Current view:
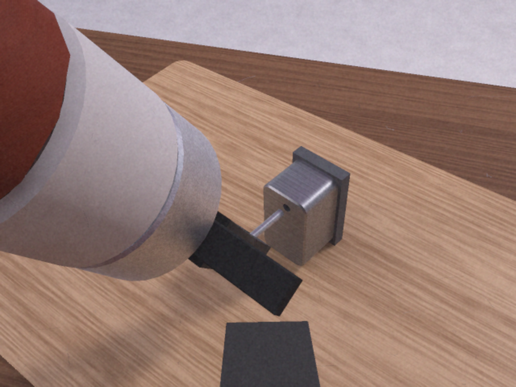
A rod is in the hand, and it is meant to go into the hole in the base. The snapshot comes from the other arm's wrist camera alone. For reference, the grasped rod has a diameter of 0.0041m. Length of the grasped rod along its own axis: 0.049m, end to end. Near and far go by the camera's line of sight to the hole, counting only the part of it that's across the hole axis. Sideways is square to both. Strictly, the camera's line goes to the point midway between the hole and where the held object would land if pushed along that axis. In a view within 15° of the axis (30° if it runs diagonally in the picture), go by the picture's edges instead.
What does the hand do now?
It's lined up and straight, so push it straight in.
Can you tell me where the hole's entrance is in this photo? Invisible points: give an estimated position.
(286, 207)
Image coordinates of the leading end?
(281, 212)
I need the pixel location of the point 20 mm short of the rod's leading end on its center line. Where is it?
(254, 234)
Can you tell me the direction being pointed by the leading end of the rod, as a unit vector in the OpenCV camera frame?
[0.67, -0.53, 0.51]
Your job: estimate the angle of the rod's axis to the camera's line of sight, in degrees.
59 degrees
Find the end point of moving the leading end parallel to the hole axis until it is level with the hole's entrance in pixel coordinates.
(286, 207)
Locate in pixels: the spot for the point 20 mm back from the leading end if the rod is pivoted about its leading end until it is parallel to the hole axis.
(254, 234)
